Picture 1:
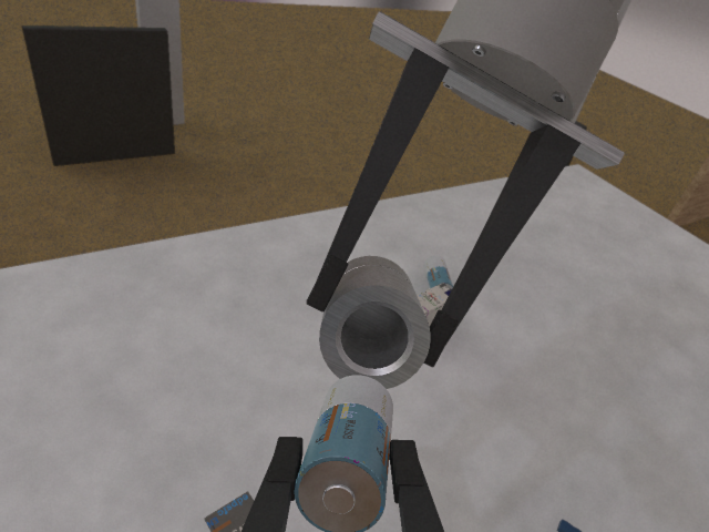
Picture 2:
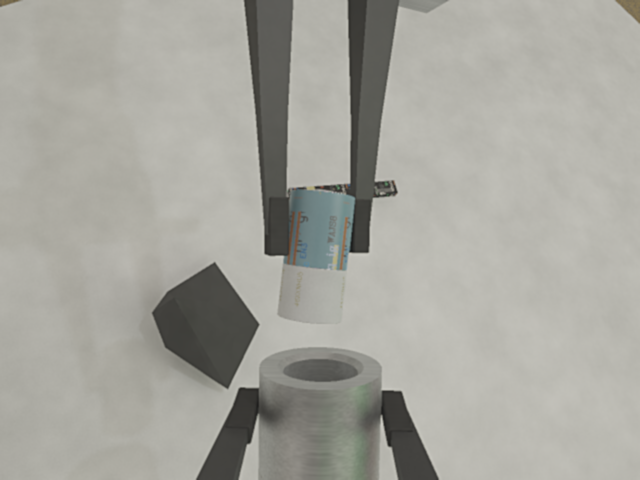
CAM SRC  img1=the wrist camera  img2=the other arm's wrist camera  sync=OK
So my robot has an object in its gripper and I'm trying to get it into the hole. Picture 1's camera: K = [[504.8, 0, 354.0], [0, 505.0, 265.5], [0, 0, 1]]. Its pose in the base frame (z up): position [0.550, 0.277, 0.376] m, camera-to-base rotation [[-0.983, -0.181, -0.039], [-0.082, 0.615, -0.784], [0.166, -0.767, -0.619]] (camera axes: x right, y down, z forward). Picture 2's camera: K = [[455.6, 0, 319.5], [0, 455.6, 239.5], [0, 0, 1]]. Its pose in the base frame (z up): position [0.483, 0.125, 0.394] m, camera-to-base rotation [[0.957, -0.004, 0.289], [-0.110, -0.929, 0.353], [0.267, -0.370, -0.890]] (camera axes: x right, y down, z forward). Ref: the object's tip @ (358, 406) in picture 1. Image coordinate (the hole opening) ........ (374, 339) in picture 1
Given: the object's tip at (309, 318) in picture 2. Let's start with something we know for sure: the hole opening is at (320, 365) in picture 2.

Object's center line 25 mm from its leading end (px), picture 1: (350, 445)
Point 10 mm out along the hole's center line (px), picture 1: (375, 348)
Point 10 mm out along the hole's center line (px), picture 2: (321, 337)
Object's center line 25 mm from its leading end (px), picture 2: (316, 256)
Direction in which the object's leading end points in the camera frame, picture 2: [-0.11, 0.99, -0.01]
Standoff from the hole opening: 11 mm
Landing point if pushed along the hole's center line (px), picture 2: (308, 345)
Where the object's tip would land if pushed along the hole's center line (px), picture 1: (358, 392)
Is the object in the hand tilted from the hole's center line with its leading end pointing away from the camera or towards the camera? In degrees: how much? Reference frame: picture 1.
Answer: 1° towards
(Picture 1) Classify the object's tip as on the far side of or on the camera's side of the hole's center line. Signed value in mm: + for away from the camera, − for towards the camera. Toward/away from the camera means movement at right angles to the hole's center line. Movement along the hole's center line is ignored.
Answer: 22
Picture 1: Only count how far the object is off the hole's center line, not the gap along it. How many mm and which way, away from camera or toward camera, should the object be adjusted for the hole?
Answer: 22 mm toward the camera.
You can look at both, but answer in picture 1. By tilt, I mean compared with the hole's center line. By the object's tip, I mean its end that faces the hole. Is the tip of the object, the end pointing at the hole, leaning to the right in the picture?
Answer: Yes
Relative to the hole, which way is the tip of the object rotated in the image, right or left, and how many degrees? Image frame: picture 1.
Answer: Right, 7 degrees
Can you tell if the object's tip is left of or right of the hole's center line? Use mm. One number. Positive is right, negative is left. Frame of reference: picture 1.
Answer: -7
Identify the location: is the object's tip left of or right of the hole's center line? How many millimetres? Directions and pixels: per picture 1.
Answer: 7 mm left
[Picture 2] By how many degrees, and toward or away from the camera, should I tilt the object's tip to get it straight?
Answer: 4 degrees, away from the camera.
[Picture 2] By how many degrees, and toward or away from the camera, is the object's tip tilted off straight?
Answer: 4 degrees, toward the camera.
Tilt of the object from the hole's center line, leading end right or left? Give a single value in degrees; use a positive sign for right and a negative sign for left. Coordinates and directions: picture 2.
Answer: -5
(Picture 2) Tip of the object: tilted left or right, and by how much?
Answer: Left by 5°
